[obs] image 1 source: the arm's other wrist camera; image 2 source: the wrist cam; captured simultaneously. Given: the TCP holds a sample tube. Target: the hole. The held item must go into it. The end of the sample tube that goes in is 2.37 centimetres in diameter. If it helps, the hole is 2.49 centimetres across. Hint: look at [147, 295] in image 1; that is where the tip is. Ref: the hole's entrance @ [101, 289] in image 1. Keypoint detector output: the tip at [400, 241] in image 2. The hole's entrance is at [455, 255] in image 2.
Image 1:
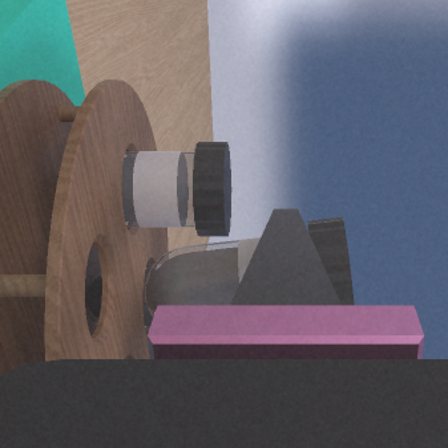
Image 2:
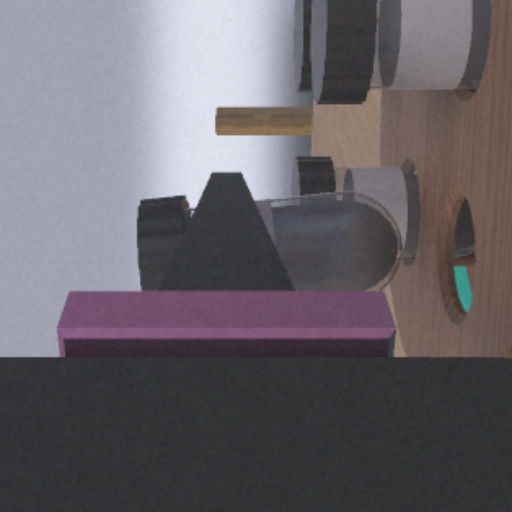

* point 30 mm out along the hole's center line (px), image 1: [217, 289]
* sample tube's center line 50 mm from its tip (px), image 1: [336, 274]
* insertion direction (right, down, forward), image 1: [-1.00, 0.00, 0.00]
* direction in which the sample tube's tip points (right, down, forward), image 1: [-0.99, 0.11, 0.05]
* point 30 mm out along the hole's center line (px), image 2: [311, 255]
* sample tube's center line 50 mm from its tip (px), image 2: [164, 266]
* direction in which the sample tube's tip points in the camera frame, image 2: [0.99, -0.11, -0.06]
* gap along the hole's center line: 11.4 mm
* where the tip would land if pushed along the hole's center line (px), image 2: [454, 241]
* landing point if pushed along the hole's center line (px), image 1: [103, 295]
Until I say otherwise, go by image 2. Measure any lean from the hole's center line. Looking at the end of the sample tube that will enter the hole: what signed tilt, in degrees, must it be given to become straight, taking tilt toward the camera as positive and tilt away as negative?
-3°
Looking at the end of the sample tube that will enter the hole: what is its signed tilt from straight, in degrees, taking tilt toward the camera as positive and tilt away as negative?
3°
